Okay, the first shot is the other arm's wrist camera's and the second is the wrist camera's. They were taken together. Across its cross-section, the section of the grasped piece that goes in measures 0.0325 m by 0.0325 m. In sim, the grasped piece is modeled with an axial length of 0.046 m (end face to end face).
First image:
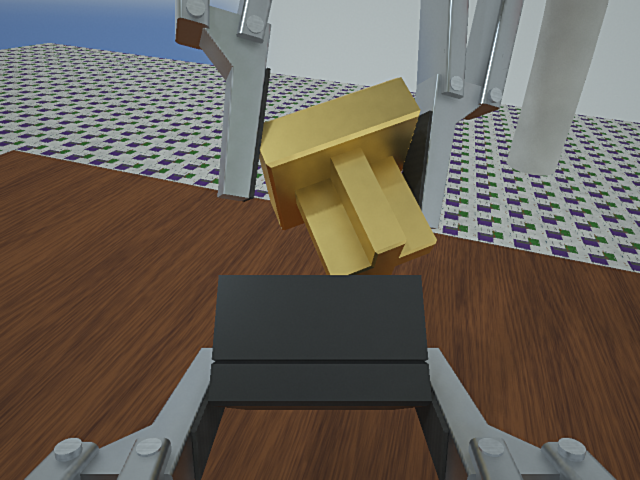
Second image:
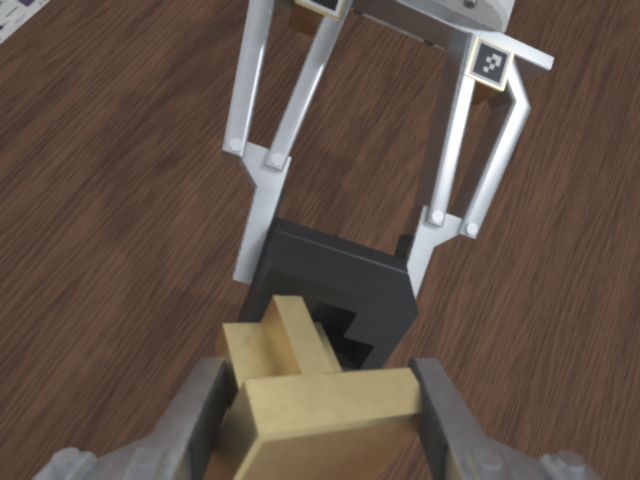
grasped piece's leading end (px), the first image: (384, 267)
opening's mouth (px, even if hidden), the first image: (320, 299)
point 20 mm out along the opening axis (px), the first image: (320, 238)
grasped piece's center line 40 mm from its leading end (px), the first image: (333, 157)
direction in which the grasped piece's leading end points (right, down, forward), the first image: [0.37, 0.86, -0.34]
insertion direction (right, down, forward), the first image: [0.00, 0.93, -0.37]
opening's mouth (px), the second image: (317, 344)
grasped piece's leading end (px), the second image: (269, 331)
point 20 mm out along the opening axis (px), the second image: (316, 394)
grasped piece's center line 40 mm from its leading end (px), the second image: (311, 455)
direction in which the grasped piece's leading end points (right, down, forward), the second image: [-0.34, -0.63, 0.69]
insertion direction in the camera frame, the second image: [0.00, -0.56, 0.83]
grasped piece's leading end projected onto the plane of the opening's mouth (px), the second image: (271, 313)
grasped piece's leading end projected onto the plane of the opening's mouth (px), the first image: (386, 293)
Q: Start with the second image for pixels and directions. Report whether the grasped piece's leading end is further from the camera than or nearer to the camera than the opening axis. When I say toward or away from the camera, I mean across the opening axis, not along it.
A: nearer
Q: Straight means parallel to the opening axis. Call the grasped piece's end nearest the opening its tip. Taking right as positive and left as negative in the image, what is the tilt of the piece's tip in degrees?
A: -21°
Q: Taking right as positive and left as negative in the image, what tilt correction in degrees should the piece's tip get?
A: 21°
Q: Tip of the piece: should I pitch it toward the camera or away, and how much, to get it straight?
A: Away, 7°
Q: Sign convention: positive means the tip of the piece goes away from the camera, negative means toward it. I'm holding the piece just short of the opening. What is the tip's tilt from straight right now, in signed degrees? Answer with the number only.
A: -7
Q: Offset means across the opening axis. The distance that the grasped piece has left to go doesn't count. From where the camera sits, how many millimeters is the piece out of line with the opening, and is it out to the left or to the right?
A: 15.9 mm, to the left
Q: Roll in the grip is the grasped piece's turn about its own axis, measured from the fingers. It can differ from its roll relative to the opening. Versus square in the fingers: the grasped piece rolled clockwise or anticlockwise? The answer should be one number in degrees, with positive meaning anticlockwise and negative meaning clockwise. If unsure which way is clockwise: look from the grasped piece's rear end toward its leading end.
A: -23
